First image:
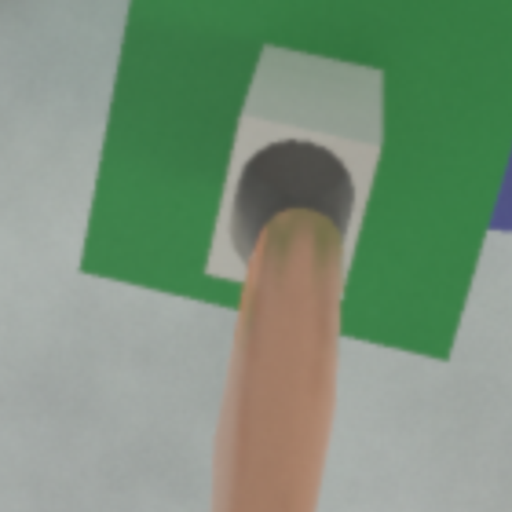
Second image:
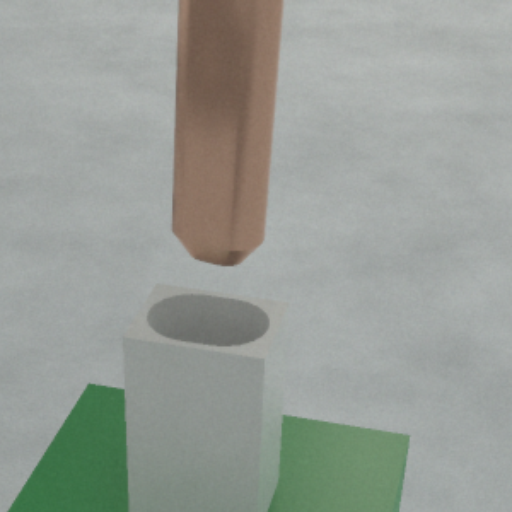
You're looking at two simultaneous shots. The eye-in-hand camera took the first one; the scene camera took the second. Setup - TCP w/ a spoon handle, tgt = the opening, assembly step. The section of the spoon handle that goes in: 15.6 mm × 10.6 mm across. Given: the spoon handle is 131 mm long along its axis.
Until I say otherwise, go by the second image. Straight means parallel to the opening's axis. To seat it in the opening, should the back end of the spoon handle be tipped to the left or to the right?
left
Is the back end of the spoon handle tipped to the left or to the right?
right
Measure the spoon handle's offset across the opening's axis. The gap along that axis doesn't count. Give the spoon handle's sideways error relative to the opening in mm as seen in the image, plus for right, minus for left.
+1.2 mm
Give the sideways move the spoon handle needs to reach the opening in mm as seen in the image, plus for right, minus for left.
-1.2 mm
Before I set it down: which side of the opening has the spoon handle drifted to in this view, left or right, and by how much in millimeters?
Right, 1.2 millimeters
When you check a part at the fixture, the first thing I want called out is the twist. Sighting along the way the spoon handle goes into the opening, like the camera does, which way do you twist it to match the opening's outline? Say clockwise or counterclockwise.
counterclockwise
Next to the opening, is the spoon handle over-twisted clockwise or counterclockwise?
clockwise
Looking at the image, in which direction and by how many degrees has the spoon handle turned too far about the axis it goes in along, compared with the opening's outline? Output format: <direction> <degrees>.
clockwise 8.6
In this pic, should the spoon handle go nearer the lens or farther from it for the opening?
Nearer
